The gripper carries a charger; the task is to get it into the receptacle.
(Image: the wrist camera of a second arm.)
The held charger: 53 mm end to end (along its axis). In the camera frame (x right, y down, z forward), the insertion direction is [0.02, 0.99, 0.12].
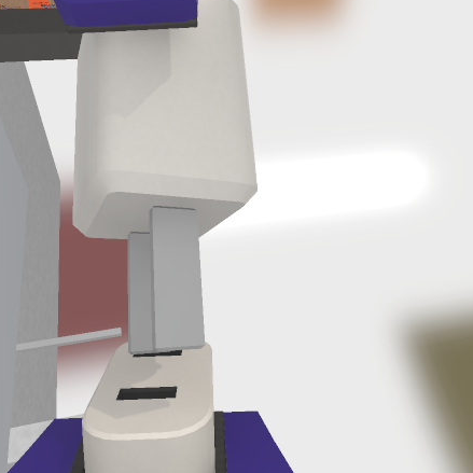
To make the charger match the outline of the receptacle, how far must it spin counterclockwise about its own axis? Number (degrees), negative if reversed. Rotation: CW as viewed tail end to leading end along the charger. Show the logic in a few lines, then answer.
Across its leading end, its midline runs from [140, 353] to [185, 350]
Matched to the receptacle, that would run from [140, 353] to [187, 350]
So it's rolled about 24° counterclockwise
=> -24
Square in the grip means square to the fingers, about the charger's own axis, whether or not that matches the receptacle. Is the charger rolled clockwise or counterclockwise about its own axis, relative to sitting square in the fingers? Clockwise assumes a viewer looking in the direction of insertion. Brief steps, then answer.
Across its leading end, its midline runs from [140, 353] to [185, 350]
Square in the fingers, that would run from [140, 353] to [187, 350]
So it's rolled about 24° counterclockwise
=> counterclockwise
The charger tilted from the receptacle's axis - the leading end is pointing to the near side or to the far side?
near side
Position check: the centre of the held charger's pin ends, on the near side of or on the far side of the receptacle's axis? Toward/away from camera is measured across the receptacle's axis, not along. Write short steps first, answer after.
Leading end at [163, 351], receptacle at [153, 370]
Gap along the axis ≈ 5.3 mm
Pushed straight in, it lands at [165, 388]
Its miss has a component of 19.1 px to the near side
Scale that way ≈ 3.4 px/mm
Offset = 19.1 / 3.4 = 5.6 mm
=> near side
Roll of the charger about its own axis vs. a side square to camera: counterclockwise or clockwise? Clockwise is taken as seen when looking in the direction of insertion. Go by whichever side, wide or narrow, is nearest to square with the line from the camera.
counterclockwise
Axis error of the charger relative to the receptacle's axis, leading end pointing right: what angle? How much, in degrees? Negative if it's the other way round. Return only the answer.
-1
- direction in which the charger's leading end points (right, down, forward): [0.07, 0.95, -0.30]
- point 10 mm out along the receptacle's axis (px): [150, 305]
